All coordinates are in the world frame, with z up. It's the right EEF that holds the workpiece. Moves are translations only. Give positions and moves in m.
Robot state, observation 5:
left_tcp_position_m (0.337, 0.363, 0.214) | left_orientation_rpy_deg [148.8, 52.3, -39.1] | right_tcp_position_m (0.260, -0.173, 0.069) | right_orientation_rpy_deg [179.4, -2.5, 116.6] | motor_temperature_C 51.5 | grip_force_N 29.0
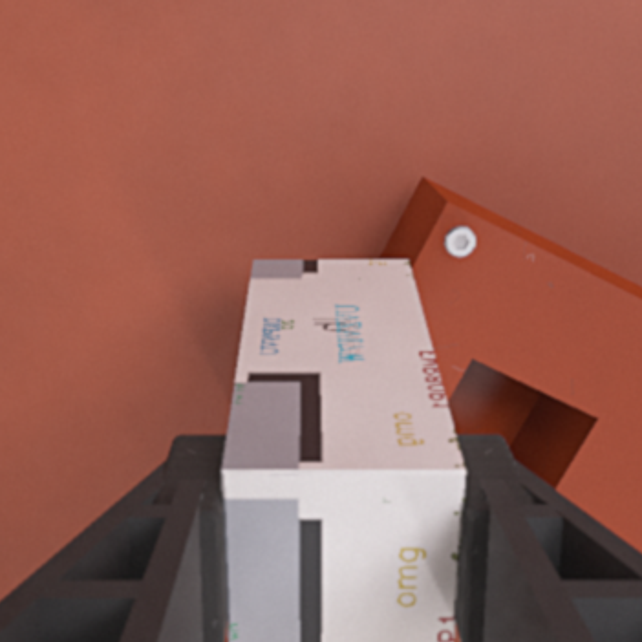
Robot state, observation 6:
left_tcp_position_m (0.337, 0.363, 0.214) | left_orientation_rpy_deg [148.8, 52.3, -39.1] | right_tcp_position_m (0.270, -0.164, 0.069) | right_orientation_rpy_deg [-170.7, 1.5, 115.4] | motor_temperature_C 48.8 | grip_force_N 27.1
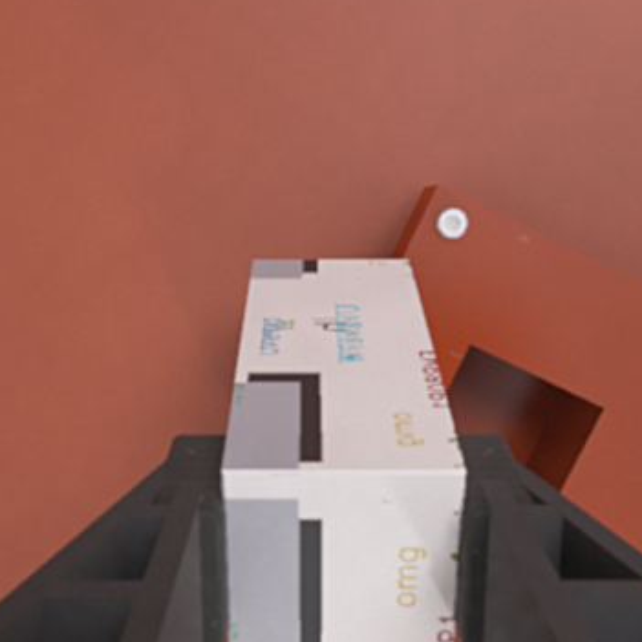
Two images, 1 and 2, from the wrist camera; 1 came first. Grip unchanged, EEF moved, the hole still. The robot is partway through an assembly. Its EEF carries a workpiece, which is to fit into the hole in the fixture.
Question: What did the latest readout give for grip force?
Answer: 27.1 N
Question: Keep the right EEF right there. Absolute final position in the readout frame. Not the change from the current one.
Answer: (0.270, -0.164, 0.069)
